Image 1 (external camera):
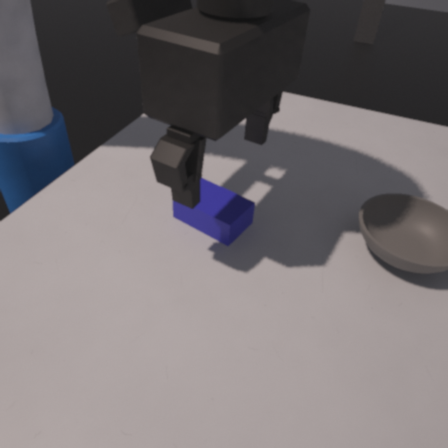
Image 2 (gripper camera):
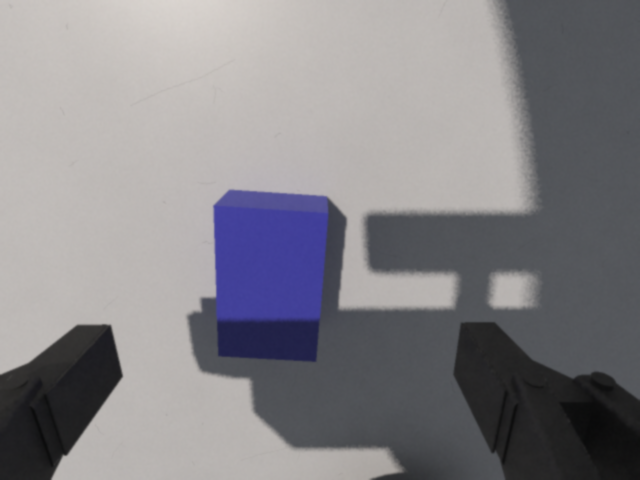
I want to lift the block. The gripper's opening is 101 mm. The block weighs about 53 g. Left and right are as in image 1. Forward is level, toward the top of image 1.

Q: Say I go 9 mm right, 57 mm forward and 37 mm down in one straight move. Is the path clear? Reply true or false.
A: false
